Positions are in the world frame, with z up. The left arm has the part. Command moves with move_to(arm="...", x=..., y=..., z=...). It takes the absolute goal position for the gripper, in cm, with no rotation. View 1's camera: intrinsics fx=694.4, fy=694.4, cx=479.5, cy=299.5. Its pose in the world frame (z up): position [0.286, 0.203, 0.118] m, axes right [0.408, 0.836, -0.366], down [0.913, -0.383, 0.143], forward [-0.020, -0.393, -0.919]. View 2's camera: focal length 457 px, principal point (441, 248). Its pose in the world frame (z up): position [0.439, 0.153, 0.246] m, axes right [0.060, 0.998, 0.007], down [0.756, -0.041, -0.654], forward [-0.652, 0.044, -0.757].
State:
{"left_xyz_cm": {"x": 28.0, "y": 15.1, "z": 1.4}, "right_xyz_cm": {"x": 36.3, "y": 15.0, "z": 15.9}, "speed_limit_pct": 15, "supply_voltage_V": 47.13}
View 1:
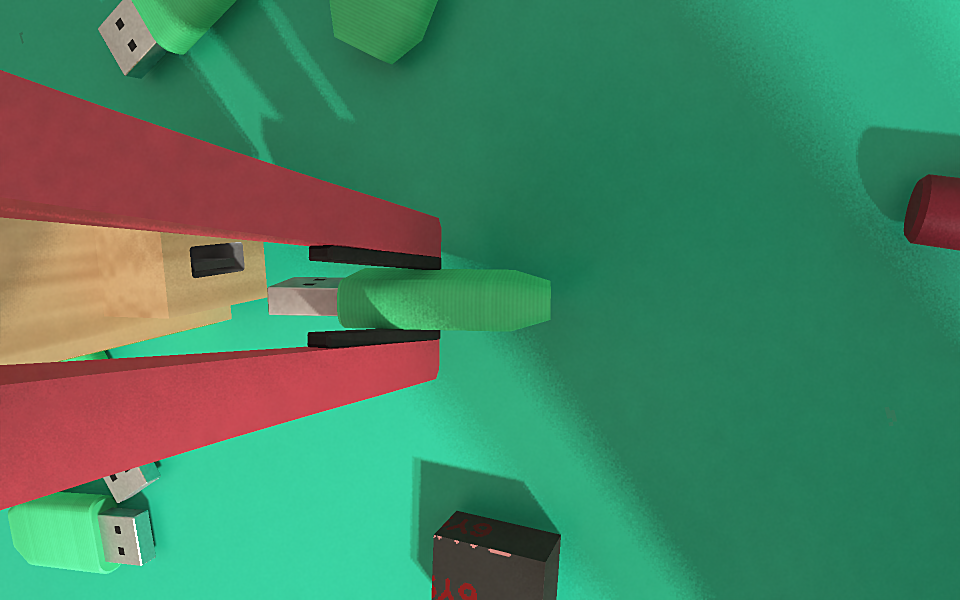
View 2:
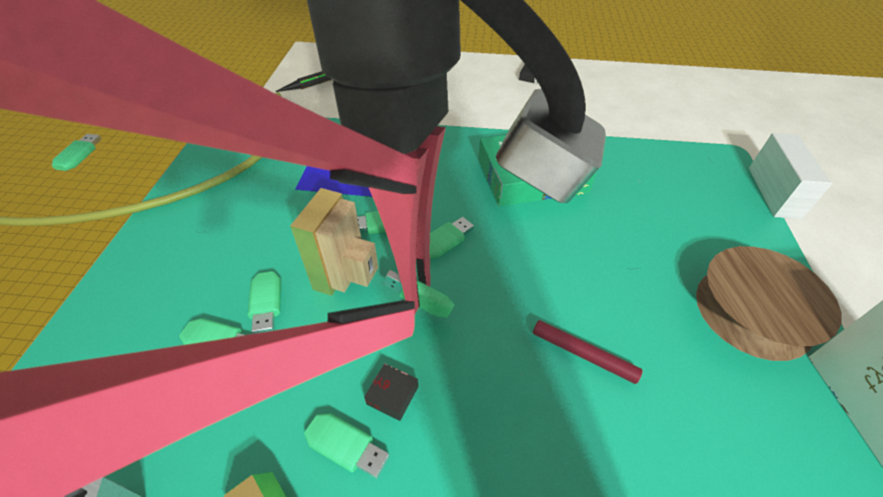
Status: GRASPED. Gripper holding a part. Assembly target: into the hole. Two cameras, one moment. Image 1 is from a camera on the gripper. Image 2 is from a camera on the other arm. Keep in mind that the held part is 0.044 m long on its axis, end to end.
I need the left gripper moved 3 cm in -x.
move_to(arm="left", x=25.0, y=15.1, z=1.4)
